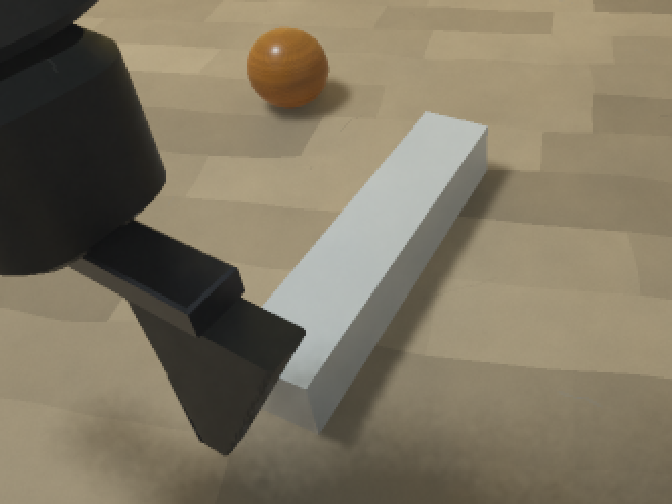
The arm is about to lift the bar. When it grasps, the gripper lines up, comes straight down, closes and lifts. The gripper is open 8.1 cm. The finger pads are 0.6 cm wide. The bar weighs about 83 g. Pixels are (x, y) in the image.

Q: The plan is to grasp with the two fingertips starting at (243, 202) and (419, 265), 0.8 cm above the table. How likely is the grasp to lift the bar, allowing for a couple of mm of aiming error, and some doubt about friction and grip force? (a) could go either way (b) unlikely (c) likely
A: a
